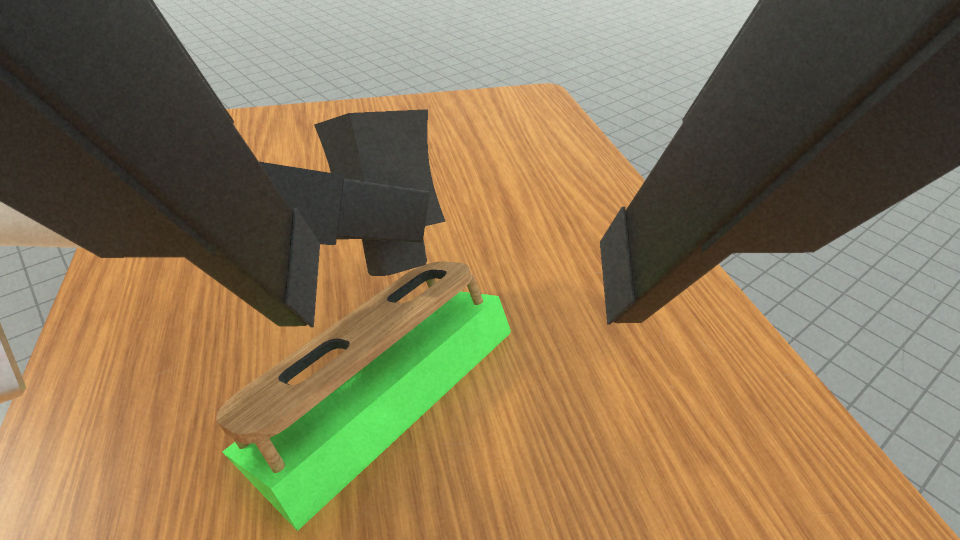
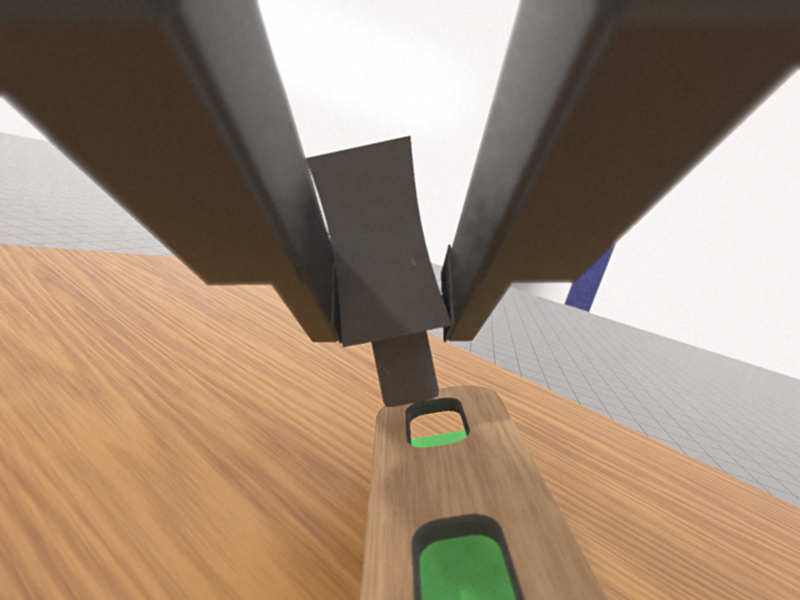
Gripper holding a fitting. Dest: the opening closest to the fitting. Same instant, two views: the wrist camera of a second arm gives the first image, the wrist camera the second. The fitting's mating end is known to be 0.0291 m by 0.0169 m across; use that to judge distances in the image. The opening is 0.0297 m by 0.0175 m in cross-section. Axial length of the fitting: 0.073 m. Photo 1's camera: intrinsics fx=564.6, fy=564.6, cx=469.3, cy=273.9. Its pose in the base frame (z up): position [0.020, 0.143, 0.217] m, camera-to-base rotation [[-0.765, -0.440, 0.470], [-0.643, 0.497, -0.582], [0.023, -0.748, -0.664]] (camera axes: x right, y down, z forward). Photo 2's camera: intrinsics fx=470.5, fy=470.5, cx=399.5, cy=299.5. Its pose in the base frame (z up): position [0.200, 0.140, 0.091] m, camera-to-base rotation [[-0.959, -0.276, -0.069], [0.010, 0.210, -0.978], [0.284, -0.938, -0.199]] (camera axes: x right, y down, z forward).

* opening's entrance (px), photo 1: [417, 285]
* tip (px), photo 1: [398, 269]
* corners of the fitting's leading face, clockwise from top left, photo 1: [366, 275], [410, 263], [430, 263], [385, 276]
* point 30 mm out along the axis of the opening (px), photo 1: [394, 231]
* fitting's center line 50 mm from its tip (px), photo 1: [380, 167]
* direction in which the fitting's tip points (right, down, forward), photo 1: [0.15, 0.97, 0.18]
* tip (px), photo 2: [412, 396]
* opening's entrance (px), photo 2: [435, 420]
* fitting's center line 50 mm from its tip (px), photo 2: [380, 242]
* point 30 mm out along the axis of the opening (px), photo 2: [420, 331]
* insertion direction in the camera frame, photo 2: [0.17, 0.96, 0.21]
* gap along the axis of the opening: 10.3 mm
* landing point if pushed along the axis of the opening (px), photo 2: [417, 426]
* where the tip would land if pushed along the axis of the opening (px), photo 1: [406, 287]
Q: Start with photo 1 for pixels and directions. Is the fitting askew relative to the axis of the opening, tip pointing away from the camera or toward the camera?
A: toward
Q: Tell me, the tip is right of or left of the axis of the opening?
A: left
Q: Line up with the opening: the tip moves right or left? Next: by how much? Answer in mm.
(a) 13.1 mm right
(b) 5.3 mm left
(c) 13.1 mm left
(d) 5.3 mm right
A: d
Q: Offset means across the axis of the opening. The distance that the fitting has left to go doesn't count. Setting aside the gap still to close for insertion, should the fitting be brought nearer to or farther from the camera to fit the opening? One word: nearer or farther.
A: nearer
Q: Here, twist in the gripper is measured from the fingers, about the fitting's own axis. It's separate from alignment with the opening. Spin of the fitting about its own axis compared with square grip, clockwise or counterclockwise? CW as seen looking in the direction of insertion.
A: clockwise
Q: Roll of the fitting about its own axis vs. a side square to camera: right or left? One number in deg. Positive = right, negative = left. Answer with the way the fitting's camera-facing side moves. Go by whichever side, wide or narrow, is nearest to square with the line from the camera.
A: 36
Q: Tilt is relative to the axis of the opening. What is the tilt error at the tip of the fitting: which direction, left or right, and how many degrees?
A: Left, 13°
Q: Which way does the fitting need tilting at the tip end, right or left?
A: Right
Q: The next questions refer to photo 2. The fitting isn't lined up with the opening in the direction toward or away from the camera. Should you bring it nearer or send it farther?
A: Farther
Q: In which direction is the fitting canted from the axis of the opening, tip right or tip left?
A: right
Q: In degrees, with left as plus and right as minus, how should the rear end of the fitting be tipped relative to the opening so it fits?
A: -2°
